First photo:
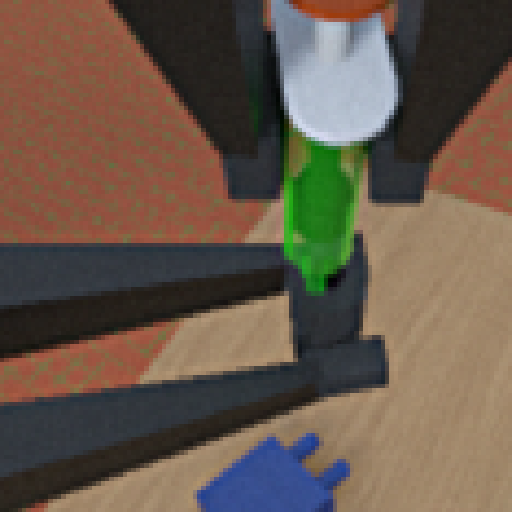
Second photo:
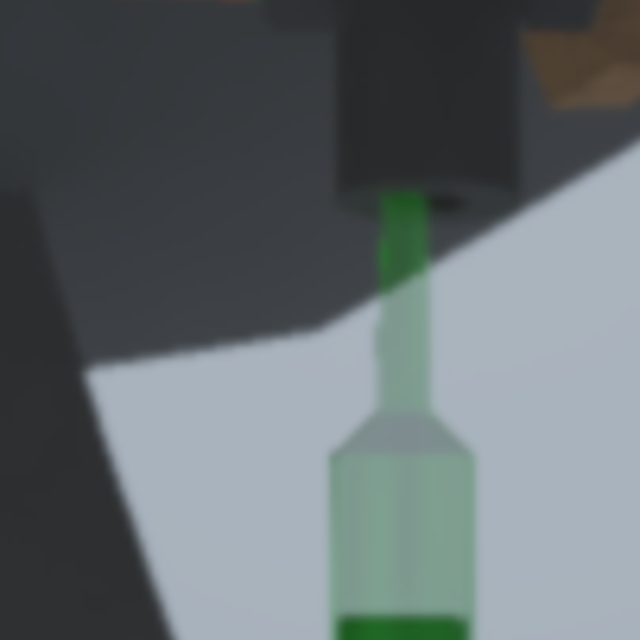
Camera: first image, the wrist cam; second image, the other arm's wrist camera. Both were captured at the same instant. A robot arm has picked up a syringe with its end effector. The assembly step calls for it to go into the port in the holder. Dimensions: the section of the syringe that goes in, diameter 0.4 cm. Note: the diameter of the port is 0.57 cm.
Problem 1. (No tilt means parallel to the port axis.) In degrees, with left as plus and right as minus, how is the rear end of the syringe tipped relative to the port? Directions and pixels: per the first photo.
-1.6°

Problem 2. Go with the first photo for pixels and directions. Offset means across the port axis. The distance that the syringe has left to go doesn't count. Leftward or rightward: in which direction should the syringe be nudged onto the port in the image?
Rightward

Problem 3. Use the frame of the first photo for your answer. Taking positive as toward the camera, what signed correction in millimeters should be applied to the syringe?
-2.1 mm

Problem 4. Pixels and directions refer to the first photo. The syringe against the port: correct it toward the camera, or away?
away
